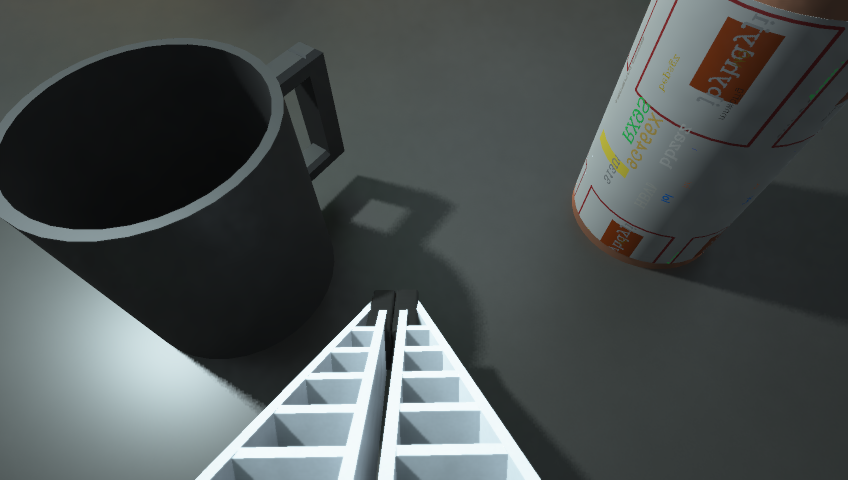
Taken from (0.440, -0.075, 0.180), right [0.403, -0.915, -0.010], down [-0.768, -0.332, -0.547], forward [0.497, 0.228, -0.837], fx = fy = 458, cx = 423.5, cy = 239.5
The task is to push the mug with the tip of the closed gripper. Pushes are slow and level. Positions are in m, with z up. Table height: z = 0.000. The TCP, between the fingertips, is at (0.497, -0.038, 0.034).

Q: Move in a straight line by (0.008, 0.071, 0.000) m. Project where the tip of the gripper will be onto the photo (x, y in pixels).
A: (241, 222)

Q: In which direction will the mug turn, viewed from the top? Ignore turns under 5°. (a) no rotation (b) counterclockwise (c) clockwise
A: a

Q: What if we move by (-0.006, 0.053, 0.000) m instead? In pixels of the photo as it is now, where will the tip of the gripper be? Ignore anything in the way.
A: (258, 267)

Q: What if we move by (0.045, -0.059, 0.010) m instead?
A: (605, 248)

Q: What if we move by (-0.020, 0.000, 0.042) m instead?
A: (352, 303)

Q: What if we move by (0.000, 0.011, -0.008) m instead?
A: (369, 305)

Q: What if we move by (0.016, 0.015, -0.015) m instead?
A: (382, 275)
